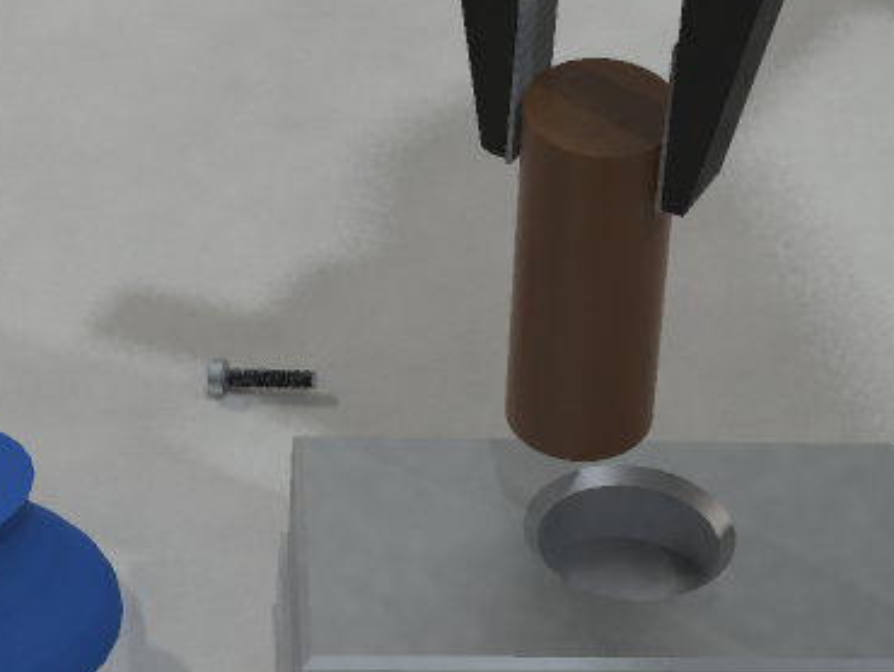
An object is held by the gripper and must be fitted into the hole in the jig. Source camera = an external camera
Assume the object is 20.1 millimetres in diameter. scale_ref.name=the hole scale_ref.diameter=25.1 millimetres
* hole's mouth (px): (629,531)
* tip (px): (579,410)
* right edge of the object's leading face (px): (652,417)
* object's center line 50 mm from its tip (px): (601,120)
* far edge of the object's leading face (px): (584,361)
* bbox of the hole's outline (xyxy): [538, 474, 721, 590]
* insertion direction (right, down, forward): [-0.12, 0.77, 0.62]
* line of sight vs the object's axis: 47°
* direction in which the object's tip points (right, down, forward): [-0.10, 0.72, 0.69]
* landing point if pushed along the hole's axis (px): (570,496)

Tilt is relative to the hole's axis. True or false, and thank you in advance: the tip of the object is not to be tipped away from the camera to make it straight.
True

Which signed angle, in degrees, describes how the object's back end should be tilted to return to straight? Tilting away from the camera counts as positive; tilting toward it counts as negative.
+5°

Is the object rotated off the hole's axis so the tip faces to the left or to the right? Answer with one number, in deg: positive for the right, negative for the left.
1

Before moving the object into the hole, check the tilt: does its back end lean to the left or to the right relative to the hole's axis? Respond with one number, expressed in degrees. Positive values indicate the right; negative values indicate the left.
-1

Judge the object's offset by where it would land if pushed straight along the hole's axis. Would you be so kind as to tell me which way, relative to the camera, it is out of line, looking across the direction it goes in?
Away from the camera

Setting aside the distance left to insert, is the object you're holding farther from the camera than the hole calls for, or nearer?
Farther
